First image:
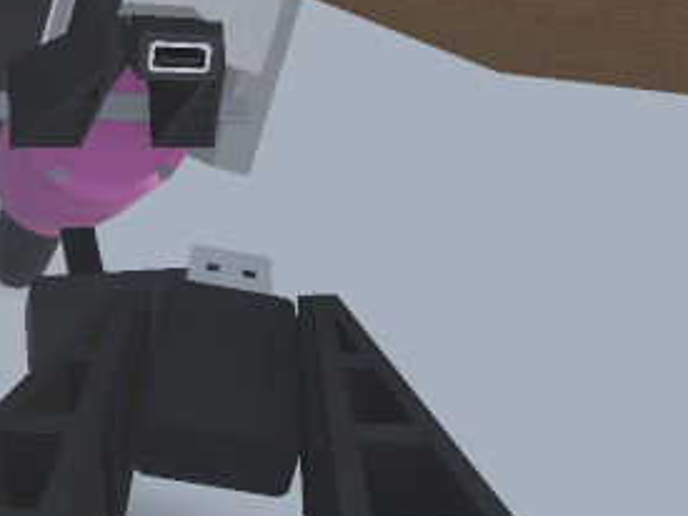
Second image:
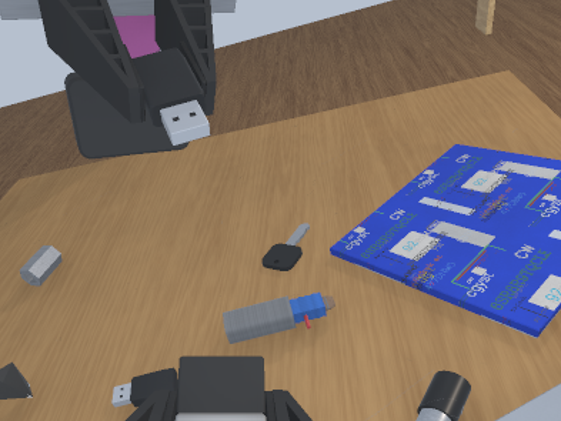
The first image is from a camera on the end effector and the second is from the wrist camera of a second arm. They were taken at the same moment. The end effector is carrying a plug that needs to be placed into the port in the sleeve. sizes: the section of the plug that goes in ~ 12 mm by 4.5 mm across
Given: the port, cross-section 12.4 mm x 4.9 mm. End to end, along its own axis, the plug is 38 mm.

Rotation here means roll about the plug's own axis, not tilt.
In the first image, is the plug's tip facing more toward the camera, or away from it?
Away
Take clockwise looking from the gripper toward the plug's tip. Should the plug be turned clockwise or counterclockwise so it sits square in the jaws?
Counterclockwise
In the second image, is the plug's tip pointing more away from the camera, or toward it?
Toward
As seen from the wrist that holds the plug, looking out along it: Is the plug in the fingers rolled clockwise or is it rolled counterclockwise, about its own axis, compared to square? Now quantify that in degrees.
10.6° clockwise
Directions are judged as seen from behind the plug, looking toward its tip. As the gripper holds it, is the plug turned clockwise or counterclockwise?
Clockwise
